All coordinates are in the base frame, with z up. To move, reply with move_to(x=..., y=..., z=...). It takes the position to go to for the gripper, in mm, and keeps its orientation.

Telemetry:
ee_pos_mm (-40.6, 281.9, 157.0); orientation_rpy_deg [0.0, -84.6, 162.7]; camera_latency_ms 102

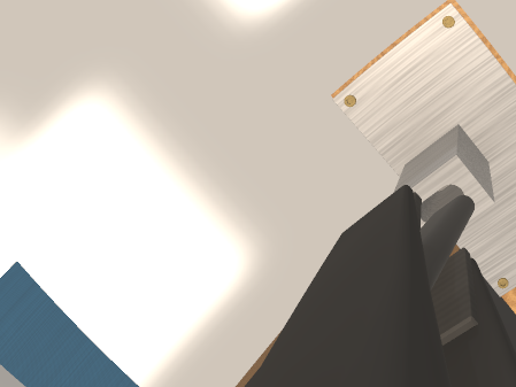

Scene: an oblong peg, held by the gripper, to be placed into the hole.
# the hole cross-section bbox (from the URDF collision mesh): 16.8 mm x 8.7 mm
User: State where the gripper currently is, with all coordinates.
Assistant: (-40.6, 281.9, 157.0)
